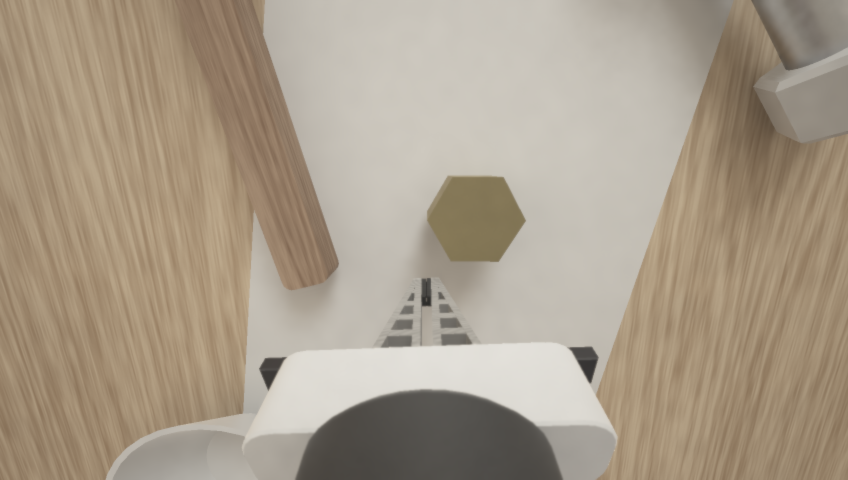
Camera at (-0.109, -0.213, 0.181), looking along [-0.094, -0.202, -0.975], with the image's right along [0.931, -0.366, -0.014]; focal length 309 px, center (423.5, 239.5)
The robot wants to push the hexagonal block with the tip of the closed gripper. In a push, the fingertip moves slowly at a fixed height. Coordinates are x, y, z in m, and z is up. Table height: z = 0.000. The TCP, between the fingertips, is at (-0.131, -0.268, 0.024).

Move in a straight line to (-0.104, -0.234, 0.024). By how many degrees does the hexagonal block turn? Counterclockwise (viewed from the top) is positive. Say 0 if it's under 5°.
-24

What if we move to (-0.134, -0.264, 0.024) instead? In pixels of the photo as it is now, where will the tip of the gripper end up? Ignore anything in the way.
(419, 277)

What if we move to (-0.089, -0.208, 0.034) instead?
(464, 143)

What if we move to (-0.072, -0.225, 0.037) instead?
(514, 164)

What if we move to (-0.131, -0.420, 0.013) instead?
(508, 476)

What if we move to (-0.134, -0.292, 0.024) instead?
(437, 322)

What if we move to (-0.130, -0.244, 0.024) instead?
(412, 240)

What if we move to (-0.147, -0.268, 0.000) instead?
(402, 277)

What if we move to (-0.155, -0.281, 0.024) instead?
(394, 317)
